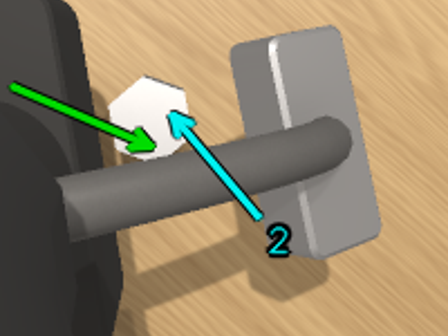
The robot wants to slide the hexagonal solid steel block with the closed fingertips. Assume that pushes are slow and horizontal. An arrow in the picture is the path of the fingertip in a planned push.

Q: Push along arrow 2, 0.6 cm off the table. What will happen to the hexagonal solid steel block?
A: It slides, and turns counterclockwise by about 35° (seen from above).
